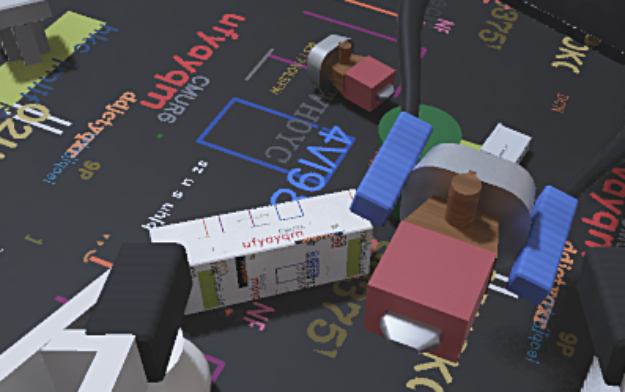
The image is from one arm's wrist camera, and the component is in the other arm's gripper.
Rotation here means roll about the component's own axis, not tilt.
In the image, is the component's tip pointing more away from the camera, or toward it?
toward
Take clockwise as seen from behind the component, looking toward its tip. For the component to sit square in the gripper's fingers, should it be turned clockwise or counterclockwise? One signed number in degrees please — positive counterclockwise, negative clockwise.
+13
